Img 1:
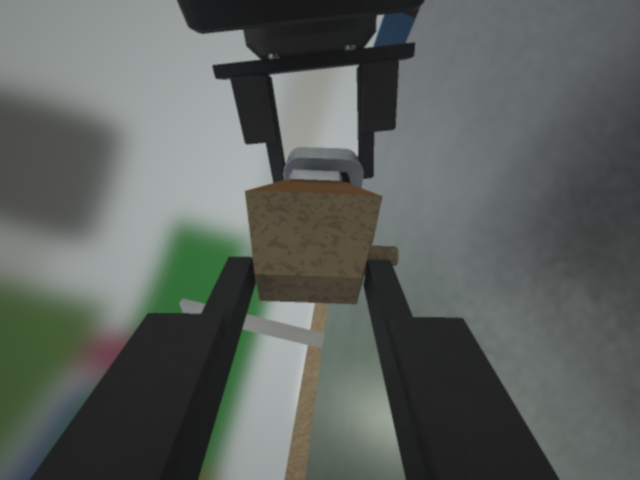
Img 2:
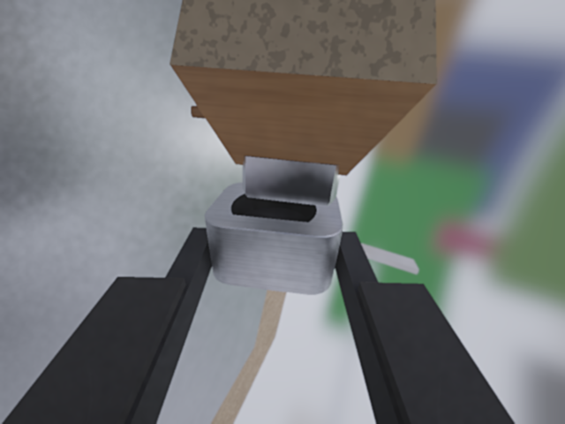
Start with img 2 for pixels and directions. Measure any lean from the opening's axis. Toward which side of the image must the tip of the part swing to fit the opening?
Right

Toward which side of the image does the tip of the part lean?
Left

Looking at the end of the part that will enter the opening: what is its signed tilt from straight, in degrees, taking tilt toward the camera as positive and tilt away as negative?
6°

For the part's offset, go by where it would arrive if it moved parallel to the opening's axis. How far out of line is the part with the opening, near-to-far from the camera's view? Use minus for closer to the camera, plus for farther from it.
-4.2 mm

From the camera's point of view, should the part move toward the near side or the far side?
Toward the far side.

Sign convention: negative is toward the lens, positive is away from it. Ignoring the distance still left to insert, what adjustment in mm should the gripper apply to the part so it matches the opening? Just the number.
4.2

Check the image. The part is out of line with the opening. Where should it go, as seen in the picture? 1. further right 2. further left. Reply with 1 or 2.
2
